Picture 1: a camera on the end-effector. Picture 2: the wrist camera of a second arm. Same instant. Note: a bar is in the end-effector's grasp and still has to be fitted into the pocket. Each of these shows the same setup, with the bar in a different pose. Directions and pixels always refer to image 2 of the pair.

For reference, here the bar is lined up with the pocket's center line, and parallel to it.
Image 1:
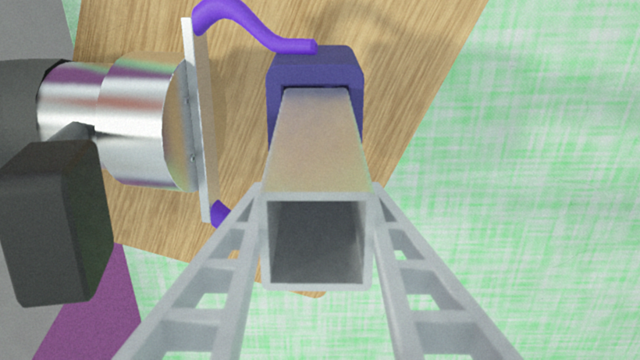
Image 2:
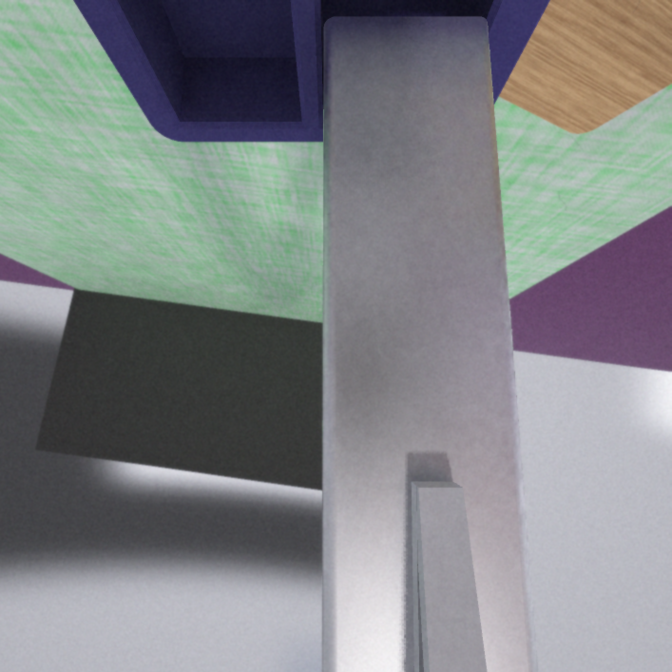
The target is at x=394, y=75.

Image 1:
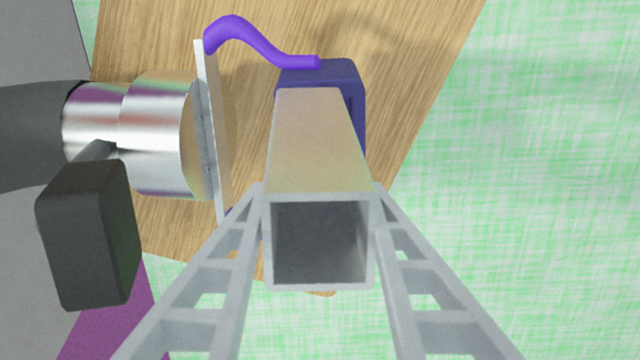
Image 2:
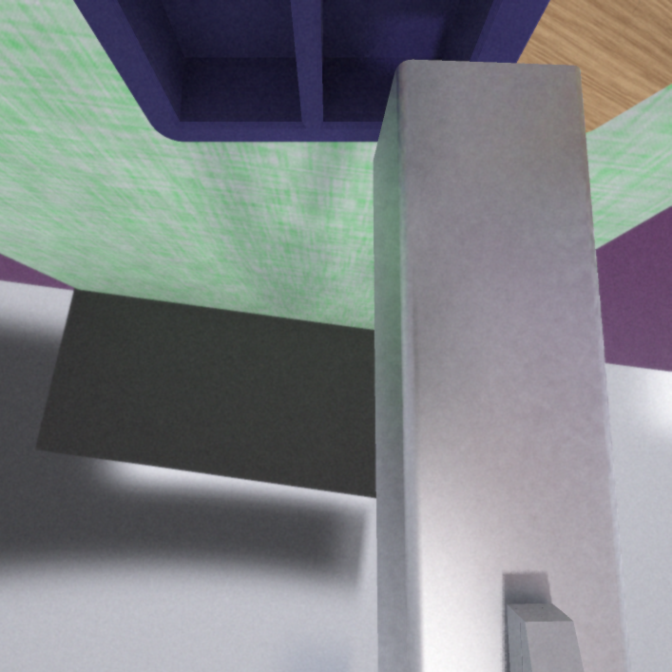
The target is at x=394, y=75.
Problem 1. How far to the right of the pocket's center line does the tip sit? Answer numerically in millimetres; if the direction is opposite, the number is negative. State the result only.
12.4
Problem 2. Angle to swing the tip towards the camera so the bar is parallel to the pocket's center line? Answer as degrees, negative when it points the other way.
-2
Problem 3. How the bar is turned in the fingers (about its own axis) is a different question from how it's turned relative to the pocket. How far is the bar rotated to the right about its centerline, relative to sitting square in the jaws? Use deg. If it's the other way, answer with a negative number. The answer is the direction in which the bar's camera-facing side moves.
0
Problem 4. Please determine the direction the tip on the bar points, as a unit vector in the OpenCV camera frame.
[0.00, -0.99, 0.13]
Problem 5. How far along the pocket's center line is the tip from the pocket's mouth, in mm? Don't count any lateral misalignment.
17.0 mm

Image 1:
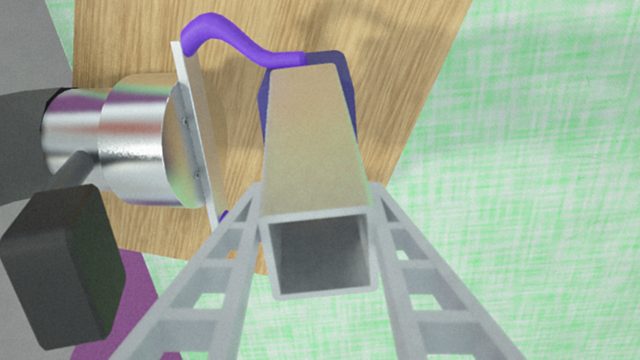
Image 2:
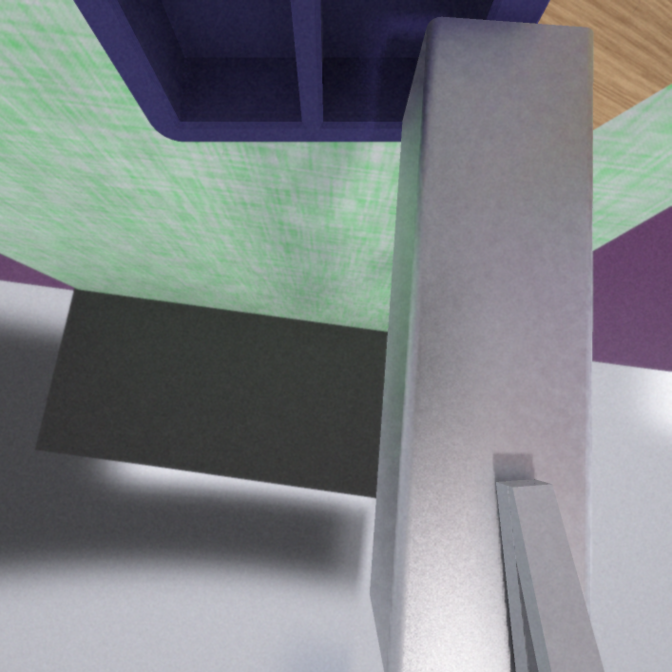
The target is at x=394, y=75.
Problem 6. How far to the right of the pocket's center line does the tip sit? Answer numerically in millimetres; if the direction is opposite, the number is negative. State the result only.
18.1
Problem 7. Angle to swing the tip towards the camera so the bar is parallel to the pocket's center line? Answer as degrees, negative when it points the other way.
-1
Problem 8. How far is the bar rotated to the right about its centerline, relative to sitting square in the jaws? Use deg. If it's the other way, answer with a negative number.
-5
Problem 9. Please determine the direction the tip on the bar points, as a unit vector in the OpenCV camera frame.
[0.09, -0.99, 0.13]
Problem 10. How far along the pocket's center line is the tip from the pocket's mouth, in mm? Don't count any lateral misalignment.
2.8 mm

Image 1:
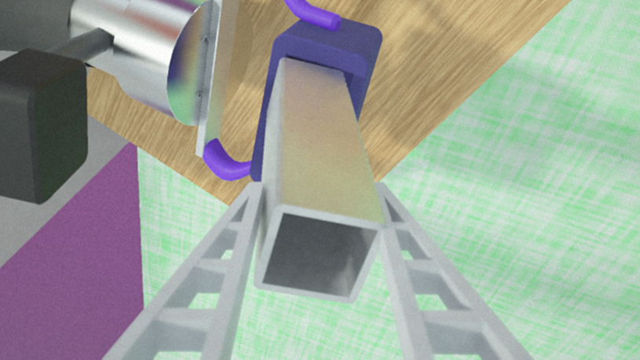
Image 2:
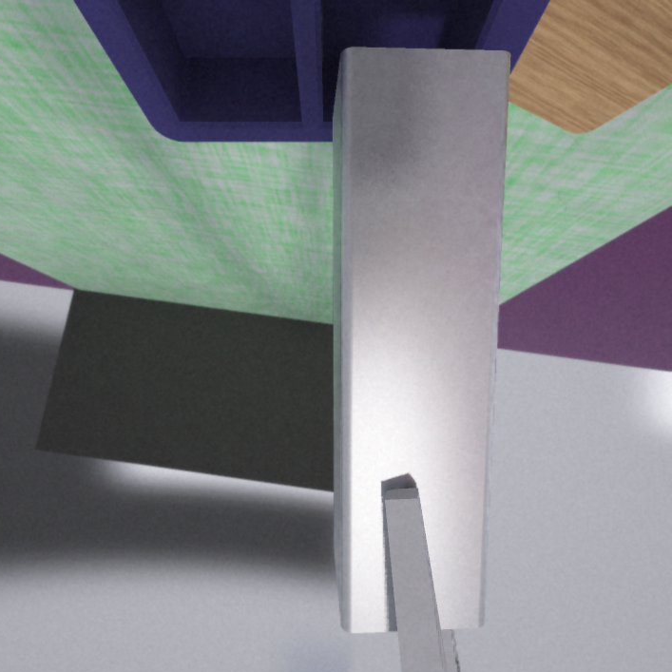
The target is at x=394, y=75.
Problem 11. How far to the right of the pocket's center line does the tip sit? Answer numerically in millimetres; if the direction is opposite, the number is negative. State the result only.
2.8
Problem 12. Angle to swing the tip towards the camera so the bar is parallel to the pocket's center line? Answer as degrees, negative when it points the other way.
-16
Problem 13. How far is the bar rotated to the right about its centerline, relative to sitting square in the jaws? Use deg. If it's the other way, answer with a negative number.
16
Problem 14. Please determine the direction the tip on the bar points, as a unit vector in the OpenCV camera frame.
[0.00, -0.99, -0.12]
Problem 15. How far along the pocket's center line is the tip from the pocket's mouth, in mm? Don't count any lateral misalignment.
6.4 mm

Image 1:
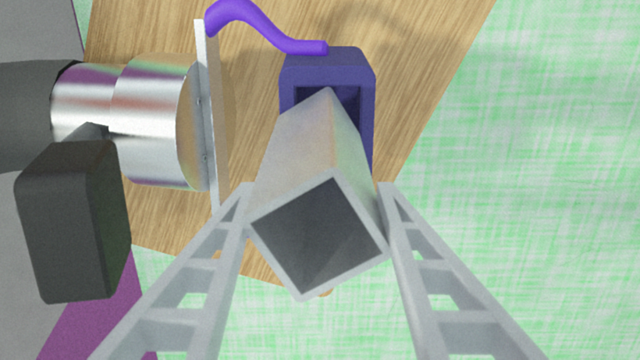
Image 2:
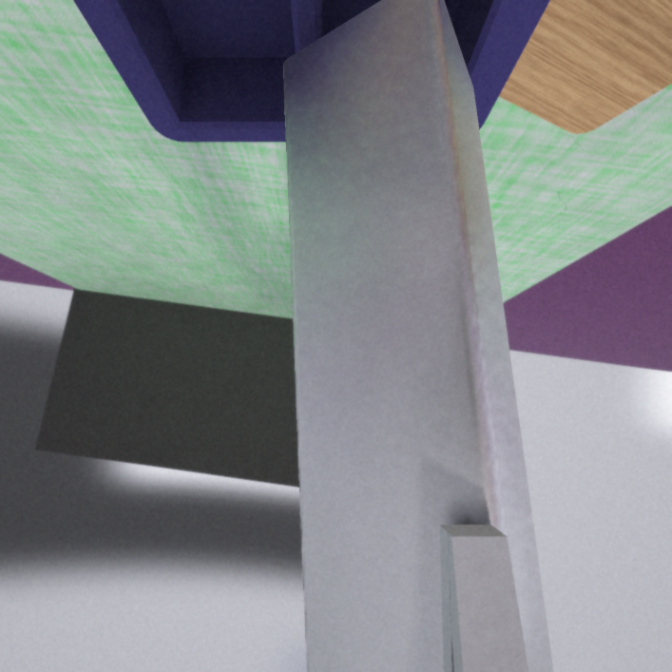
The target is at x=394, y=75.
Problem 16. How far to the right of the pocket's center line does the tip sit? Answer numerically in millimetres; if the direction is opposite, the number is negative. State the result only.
-2.3
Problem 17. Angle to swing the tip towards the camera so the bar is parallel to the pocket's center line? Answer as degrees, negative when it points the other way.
0
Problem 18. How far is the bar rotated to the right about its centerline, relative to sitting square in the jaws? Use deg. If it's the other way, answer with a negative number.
-31
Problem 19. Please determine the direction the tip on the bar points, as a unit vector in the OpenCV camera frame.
[-0.05, -0.98, 0.18]
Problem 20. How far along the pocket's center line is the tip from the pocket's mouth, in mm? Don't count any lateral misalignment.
5.5 mm

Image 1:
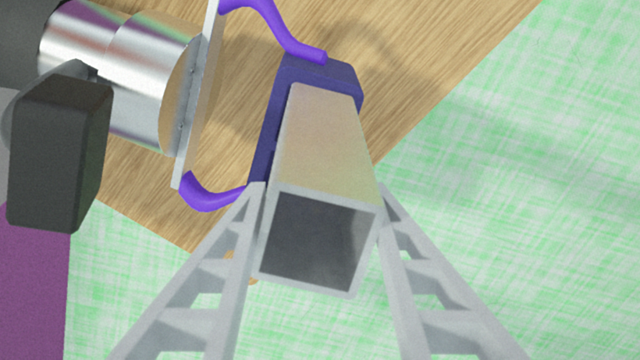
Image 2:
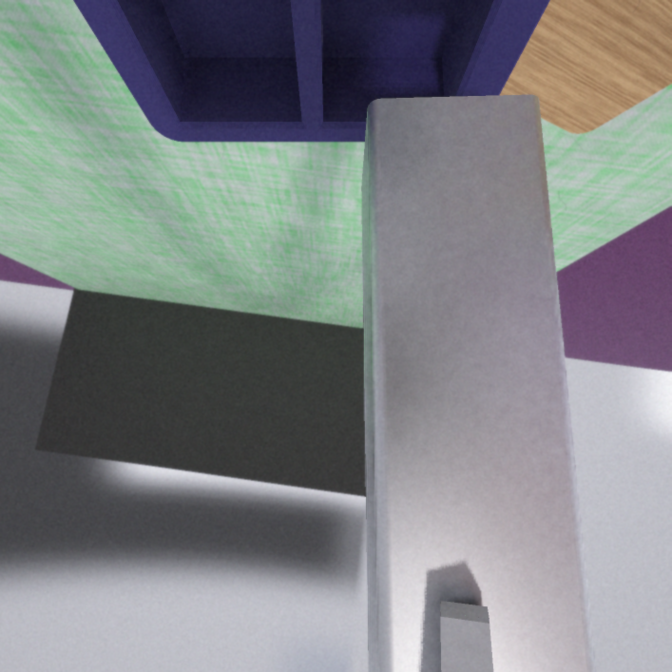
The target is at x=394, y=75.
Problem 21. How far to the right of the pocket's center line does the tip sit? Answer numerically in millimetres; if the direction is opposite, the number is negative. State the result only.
8.0
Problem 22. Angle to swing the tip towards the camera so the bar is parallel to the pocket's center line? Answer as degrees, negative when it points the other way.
0
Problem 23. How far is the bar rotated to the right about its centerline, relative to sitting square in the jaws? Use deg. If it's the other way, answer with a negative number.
15
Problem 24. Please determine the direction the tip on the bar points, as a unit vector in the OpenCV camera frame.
[0.00, -0.99, 0.17]
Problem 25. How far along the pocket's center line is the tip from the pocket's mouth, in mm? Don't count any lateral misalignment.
18.1 mm
